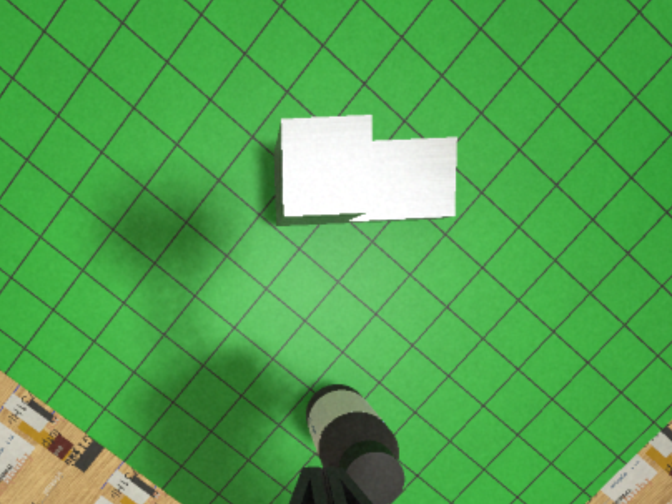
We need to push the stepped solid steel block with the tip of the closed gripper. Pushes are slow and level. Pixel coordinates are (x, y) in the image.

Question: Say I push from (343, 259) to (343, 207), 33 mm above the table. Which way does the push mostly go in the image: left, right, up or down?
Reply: up

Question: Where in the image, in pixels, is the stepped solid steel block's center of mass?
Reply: (341, 179)

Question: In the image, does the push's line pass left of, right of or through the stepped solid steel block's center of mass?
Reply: Through it

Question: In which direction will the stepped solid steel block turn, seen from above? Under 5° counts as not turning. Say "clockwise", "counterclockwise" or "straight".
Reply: straight
